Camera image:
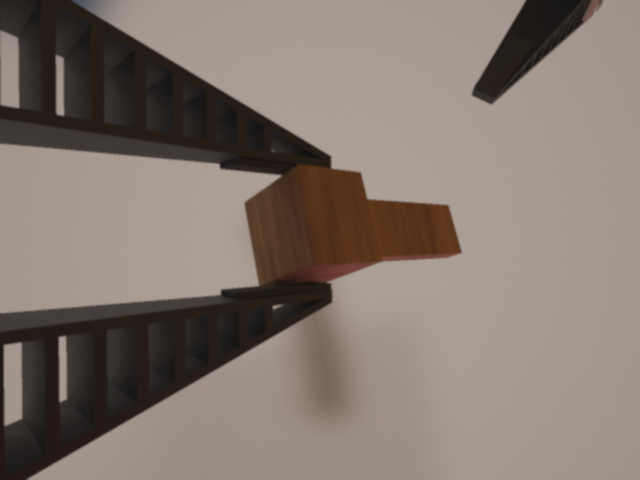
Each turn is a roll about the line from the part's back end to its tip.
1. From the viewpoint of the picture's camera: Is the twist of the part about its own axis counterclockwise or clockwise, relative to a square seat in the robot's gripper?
Counterclockwise
